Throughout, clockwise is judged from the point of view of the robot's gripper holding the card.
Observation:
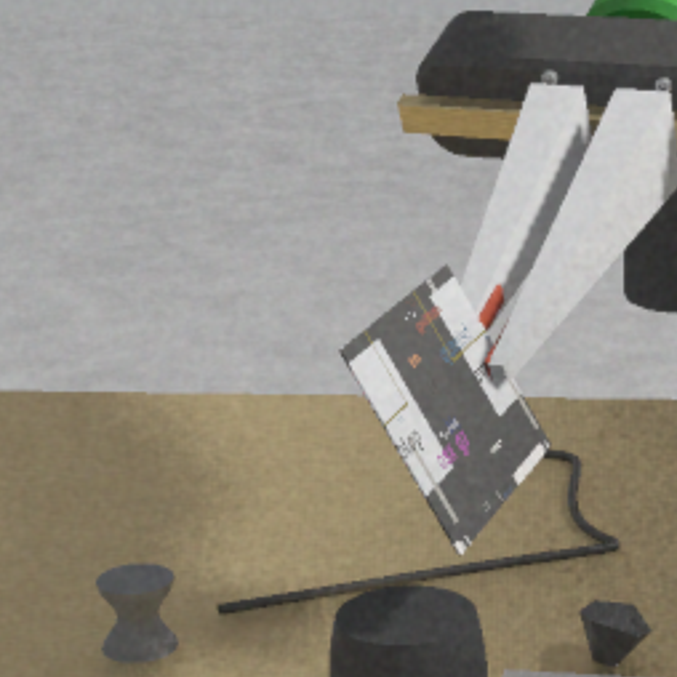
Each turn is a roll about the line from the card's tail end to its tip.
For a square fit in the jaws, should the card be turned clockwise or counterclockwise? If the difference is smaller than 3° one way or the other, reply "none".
counterclockwise
